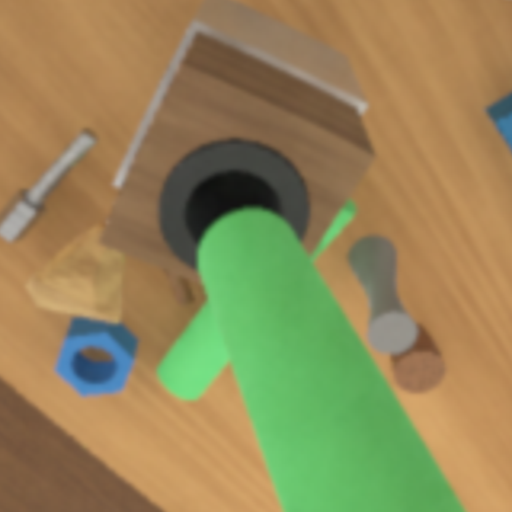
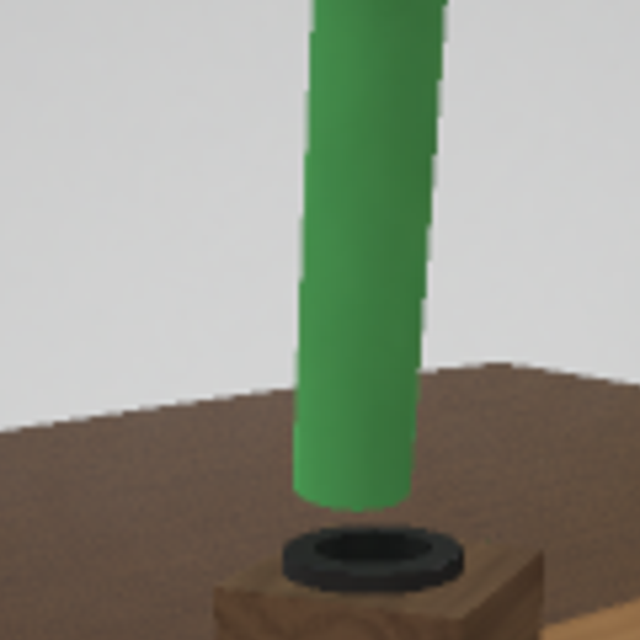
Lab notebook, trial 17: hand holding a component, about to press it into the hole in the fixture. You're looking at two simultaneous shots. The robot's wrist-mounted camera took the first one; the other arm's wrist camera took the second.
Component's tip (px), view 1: (248, 256)
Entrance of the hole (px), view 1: (233, 215)
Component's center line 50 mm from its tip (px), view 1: (303, 370)
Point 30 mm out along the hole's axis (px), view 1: (229, 273)
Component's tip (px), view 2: (351, 485)
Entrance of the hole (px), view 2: (372, 547)
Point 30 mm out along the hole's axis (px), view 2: (372, 401)
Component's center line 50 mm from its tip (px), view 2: (365, 240)
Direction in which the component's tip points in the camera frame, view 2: [-0.05, 0.85, 0.53]
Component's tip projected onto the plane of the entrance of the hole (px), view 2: (352, 552)
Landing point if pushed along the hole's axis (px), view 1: (249, 230)

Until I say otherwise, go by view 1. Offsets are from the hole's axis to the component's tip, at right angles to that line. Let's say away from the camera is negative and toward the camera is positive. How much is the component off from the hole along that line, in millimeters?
-4 mm

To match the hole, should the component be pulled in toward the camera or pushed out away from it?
Pulled in

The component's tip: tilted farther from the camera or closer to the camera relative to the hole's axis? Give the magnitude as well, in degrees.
Farther, 4 deg

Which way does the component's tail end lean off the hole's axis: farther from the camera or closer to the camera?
Closer

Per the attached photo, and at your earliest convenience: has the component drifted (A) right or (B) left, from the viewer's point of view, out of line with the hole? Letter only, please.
A
